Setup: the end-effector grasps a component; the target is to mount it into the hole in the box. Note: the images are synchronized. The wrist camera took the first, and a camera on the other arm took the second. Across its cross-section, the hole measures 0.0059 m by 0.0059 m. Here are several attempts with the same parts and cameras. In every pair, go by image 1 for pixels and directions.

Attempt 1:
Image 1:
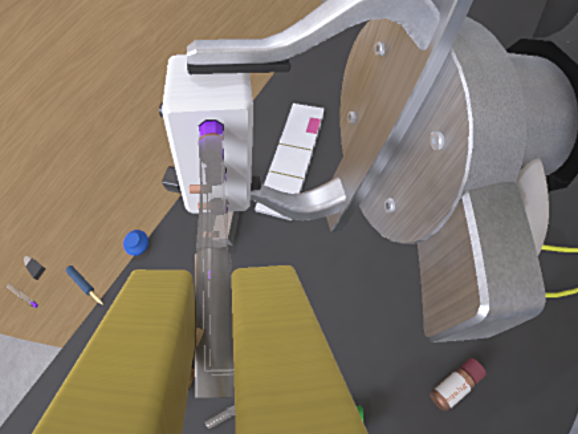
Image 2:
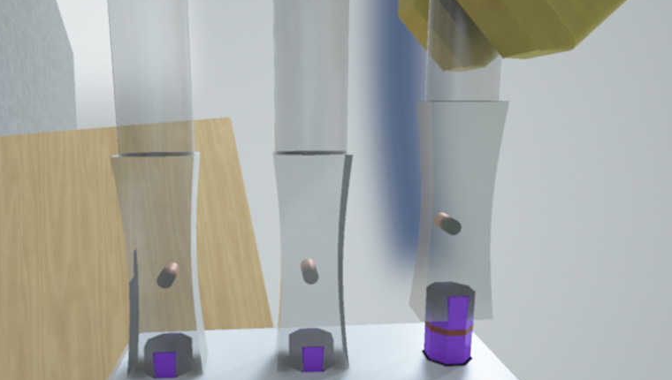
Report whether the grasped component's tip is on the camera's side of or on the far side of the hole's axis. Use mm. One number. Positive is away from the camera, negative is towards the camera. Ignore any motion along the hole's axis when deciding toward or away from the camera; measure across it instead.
0.0

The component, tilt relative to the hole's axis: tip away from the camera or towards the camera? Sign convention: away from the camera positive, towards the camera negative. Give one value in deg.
0

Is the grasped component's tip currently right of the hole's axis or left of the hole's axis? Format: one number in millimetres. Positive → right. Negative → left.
0.0

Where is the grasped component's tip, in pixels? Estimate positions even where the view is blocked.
(211, 128)

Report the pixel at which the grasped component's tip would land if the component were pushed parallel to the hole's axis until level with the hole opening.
(211, 128)

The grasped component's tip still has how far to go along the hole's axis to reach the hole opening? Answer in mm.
0.1 mm

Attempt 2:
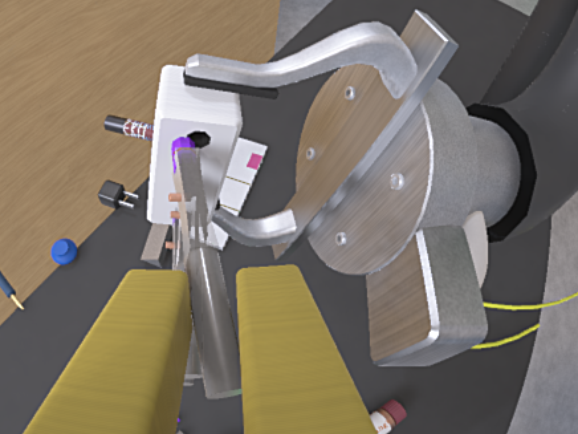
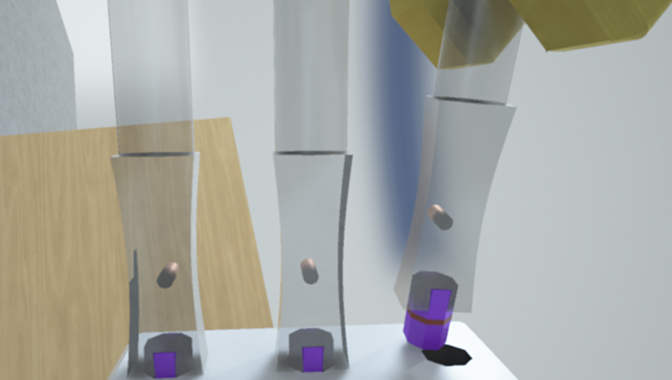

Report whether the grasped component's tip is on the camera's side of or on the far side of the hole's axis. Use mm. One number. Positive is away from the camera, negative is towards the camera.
+1.4

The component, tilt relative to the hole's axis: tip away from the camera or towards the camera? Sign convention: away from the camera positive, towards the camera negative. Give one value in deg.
+4

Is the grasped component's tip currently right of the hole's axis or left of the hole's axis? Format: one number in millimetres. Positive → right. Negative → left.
-3.8

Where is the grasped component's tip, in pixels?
(182, 144)

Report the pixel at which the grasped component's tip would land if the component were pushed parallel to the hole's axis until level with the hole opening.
(182, 143)

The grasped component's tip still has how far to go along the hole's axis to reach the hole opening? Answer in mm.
0.6 mm

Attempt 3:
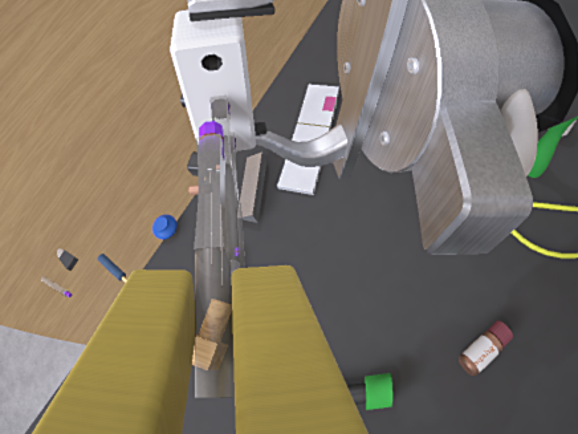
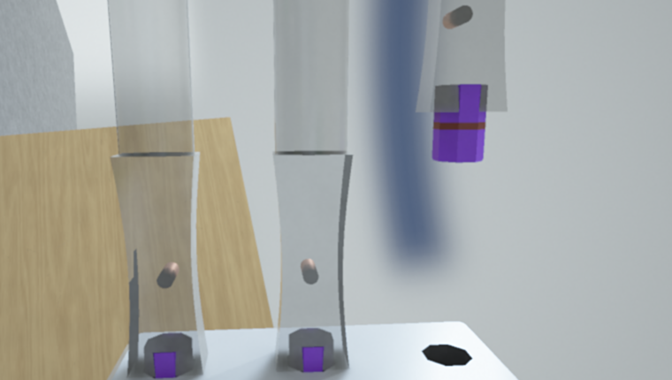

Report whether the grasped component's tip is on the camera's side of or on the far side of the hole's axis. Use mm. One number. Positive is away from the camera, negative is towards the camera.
0.0

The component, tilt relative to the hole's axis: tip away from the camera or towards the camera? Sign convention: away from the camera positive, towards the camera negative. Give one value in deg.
0

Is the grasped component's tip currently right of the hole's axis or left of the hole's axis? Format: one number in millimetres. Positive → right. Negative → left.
-0.2

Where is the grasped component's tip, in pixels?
(211, 128)

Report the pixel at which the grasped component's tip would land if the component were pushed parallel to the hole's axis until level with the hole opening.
(211, 62)

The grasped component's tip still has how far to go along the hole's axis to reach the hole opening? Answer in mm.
24.8 mm

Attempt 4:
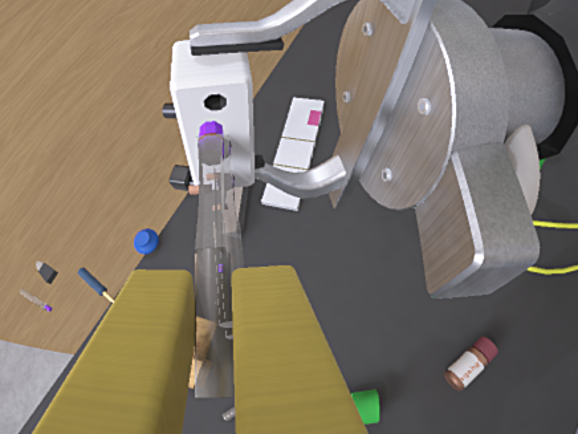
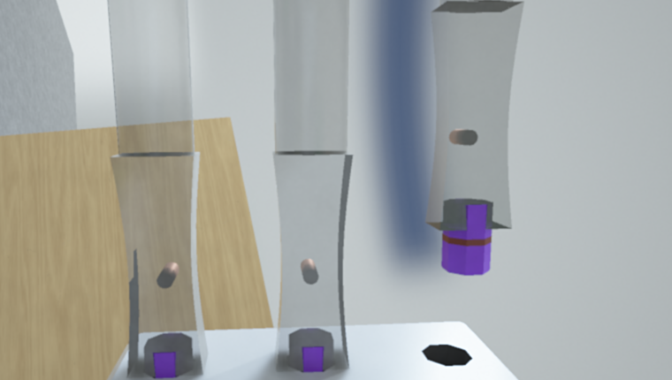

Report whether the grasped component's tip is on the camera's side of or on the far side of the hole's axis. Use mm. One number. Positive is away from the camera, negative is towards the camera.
-2.2

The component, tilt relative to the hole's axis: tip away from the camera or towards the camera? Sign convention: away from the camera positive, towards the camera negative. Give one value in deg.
-1

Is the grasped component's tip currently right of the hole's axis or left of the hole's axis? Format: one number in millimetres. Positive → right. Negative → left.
-1.3

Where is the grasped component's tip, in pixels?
(211, 128)

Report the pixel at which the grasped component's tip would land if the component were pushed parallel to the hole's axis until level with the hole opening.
(209, 96)

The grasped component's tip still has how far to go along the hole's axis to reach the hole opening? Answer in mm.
10.9 mm

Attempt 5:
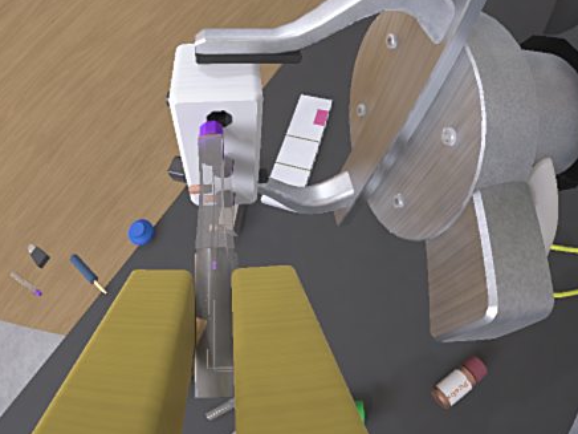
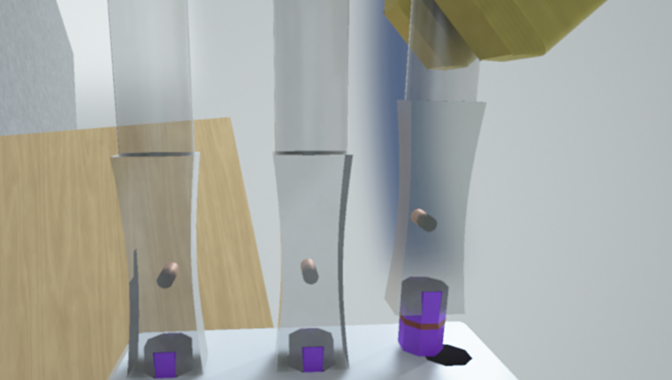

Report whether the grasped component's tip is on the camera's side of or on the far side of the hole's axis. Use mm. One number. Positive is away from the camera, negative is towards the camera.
+3.0

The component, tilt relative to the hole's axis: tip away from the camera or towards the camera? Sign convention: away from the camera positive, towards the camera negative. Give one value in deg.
+2

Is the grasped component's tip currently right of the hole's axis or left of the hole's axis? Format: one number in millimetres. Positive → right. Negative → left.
-1.8

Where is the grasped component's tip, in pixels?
(211, 128)

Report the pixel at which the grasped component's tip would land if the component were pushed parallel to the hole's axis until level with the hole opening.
(211, 127)

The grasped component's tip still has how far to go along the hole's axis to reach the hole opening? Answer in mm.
0.2 mm

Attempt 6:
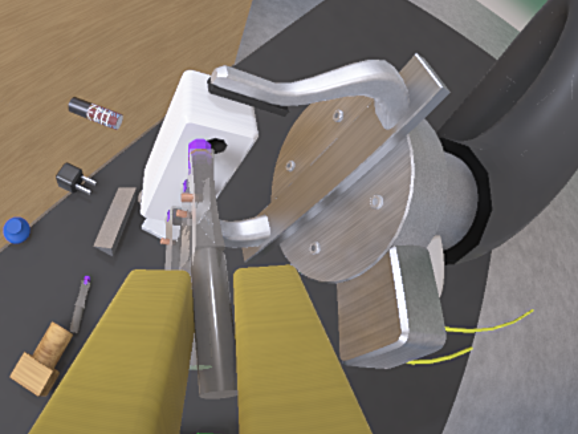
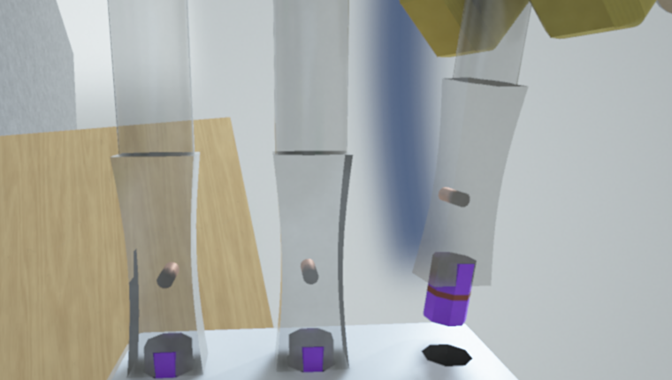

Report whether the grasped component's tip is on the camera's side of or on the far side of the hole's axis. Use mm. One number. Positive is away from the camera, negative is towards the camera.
-3.0

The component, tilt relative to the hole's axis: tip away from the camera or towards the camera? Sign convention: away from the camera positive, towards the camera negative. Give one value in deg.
+6

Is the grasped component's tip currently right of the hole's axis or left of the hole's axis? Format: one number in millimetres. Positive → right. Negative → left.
-4.1

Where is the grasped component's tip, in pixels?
(199, 146)

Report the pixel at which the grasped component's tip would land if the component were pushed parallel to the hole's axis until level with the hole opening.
(199, 138)

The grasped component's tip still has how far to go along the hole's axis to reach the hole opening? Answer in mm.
2.7 mm
